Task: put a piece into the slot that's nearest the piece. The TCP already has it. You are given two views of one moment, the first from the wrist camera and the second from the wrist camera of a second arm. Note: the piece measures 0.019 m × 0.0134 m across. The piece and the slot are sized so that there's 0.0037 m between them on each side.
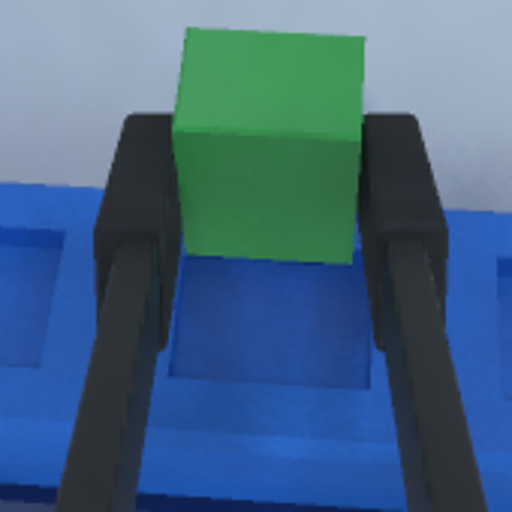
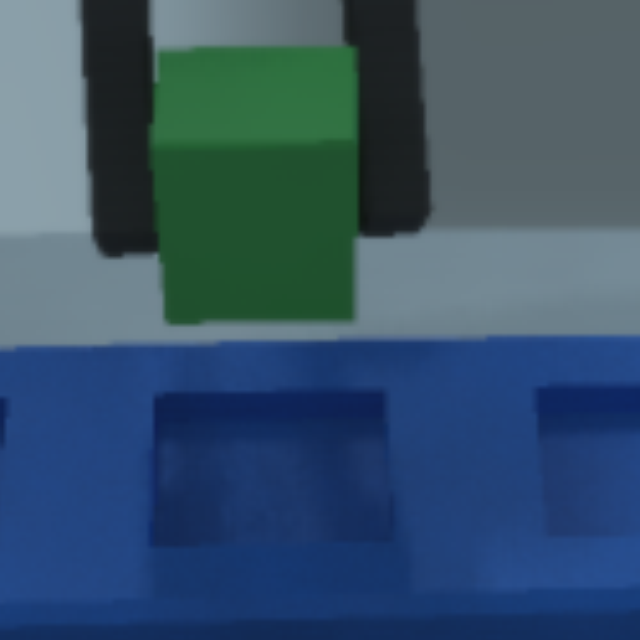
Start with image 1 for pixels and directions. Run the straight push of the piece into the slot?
Yes. It's lined up and straight, so guide it straight in.

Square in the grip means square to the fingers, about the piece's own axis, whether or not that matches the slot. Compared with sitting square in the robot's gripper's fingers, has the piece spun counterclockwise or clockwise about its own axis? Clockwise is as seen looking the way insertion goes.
clockwise
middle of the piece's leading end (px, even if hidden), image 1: (272, 210)
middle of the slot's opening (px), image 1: (274, 311)
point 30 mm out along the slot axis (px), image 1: (274, 191)
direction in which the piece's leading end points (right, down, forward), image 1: [0.01, 0.63, 0.78]
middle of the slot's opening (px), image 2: (270, 465)
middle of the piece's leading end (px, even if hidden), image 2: (261, 274)
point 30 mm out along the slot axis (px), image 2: (260, 286)
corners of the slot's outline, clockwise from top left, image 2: (154, 393), (386, 388), (392, 541), (148, 547)
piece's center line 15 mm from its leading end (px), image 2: (257, 171)
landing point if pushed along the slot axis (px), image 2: (270, 449)
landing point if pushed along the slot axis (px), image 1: (273, 326)
